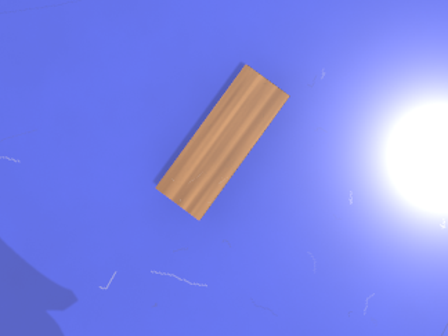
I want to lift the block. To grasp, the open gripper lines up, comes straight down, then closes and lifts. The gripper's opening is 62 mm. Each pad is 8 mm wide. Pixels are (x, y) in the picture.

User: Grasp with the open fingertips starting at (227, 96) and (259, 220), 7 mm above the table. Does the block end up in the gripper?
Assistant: No.
